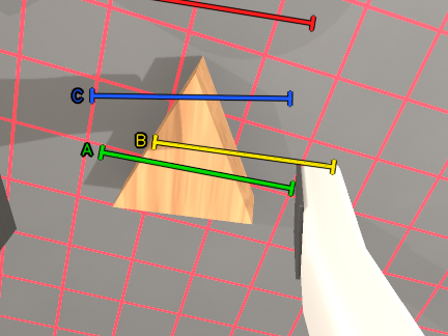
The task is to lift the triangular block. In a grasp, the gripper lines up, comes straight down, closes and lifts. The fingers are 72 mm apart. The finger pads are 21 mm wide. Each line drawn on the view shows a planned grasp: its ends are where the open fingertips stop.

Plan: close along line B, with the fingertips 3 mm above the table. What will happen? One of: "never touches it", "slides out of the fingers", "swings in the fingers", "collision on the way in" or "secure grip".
collision on the way in
